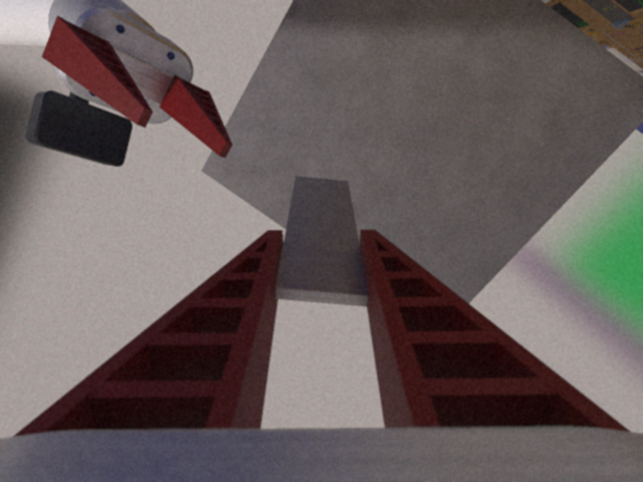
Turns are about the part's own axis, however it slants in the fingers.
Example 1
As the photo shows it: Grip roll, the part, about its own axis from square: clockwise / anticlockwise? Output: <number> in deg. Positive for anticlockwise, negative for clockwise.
-6.1

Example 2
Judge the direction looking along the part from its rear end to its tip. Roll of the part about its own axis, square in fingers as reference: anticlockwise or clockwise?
clockwise

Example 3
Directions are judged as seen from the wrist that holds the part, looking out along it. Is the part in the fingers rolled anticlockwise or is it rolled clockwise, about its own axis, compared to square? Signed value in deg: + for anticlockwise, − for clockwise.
-6.1

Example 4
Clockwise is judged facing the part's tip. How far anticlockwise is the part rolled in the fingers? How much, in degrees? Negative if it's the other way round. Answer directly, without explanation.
6.1
